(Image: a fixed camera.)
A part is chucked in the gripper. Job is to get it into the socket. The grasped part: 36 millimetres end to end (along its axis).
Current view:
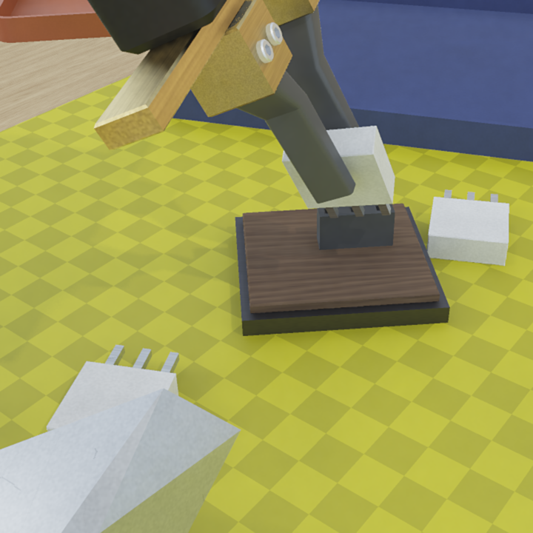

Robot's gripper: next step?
Tilt the part's top 14.7° to the right and 27.6° away from the viewer, pivoting on its tip. Roll it 17.1° anticlockwise, as seen from its top. Shift the part 1 mm to the left and 8 mm away from the viewer. Then slide it straight in.
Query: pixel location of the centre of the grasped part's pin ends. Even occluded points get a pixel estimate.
(360, 213)
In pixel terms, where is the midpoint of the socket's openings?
(355, 208)
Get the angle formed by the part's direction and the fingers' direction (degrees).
25.2°
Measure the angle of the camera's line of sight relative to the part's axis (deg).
34.2°
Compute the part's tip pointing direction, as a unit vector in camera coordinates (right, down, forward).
[0.33, 0.46, 0.83]
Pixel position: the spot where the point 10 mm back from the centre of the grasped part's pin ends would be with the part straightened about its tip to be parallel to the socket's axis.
(361, 183)
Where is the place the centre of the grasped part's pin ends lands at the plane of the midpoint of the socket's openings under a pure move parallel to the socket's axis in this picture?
(359, 221)
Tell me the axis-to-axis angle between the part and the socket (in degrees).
31.0°
